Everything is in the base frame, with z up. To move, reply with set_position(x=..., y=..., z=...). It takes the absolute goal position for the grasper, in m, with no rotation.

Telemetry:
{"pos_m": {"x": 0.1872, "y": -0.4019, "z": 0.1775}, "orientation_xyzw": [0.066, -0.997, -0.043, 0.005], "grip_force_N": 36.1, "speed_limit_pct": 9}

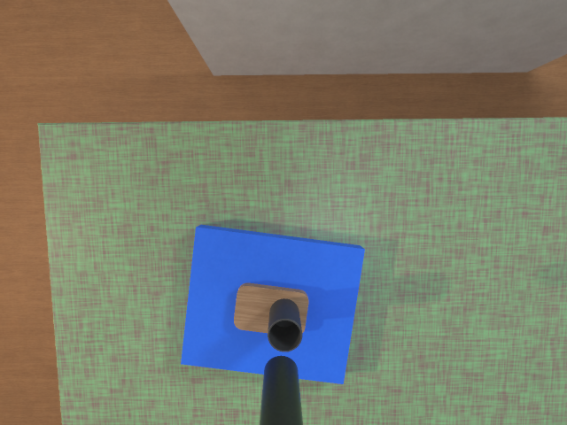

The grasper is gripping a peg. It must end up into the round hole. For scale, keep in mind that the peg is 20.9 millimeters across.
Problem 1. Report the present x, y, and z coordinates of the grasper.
{"x": 0.1872, "y": -0.4019, "z": 0.1775}

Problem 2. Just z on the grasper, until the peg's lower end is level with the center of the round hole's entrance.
set_position(x=0.1872, y=-0.4019, z=0.1354)

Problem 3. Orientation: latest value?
[0.066, -0.997, -0.043, 0.005]

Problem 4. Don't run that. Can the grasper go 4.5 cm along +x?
set_position(x=0.2322, y=-0.4019, z=0.1775)
